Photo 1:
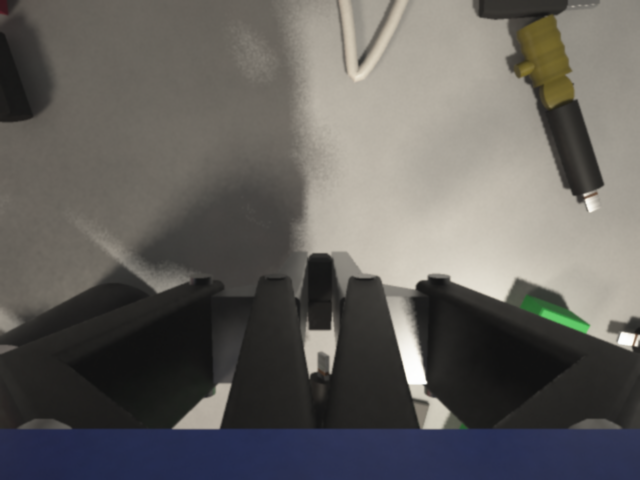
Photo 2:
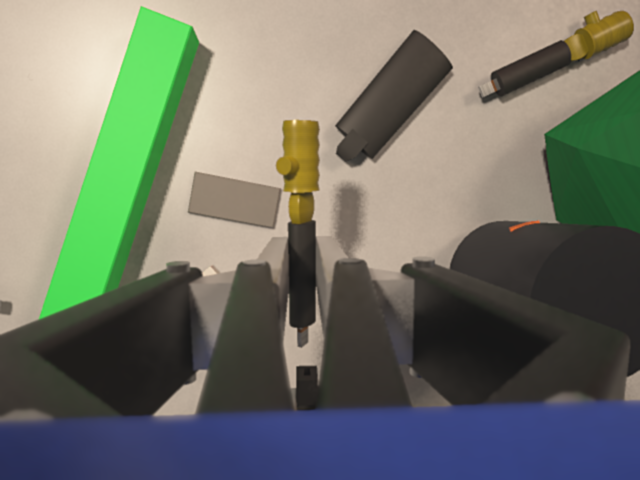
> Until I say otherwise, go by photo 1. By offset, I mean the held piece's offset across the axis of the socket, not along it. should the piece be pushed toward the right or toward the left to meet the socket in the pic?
toward the left
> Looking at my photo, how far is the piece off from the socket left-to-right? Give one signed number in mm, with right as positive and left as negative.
+1.2 mm
